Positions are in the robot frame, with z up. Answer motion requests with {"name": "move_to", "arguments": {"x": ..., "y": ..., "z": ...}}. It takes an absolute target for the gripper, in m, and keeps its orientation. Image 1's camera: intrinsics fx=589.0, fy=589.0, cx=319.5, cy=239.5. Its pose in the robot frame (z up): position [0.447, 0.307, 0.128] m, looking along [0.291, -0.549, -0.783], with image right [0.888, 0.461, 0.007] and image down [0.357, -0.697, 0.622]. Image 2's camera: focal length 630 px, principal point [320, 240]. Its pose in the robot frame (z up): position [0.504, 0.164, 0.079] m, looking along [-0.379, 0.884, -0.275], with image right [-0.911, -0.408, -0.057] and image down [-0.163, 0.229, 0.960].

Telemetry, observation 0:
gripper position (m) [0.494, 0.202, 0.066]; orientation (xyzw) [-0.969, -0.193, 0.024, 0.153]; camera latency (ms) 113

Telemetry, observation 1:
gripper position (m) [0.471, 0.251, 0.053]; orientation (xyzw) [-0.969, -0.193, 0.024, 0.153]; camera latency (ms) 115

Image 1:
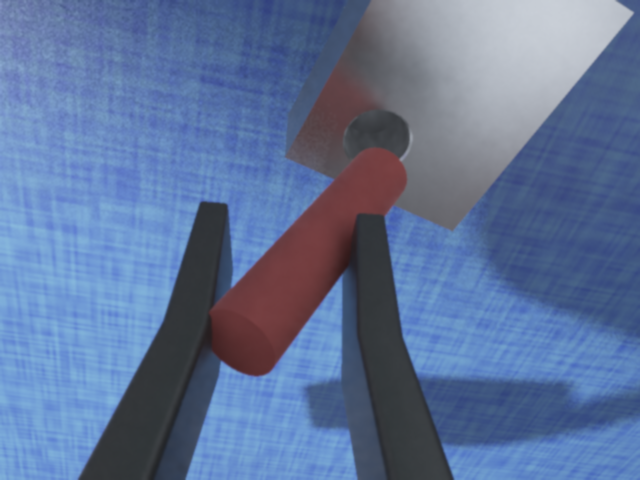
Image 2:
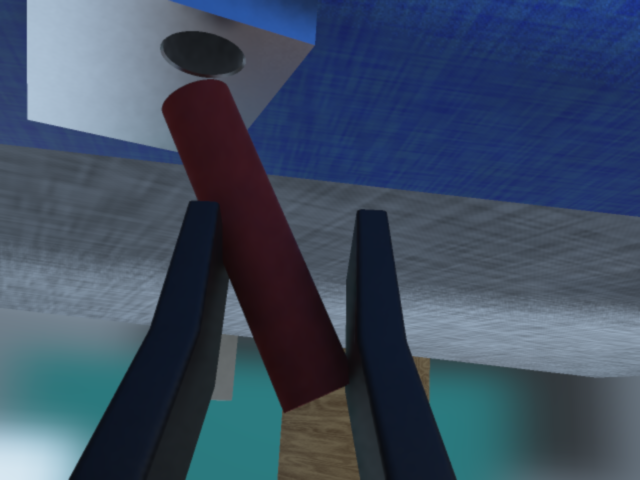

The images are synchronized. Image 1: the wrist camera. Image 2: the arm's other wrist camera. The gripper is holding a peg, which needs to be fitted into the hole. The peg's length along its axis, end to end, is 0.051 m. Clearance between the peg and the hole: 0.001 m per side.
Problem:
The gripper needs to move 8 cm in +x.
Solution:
{"name": "move_to", "arguments": {"x": 0.551, "y": 0.251, "z": 0.053}}

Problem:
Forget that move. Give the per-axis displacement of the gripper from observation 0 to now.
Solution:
[-0.023, 0.049, -0.013]

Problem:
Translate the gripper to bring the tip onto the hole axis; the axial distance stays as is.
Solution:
{"name": "move_to", "arguments": {"x": 0.470, "y": 0.253, "z": 0.053}}
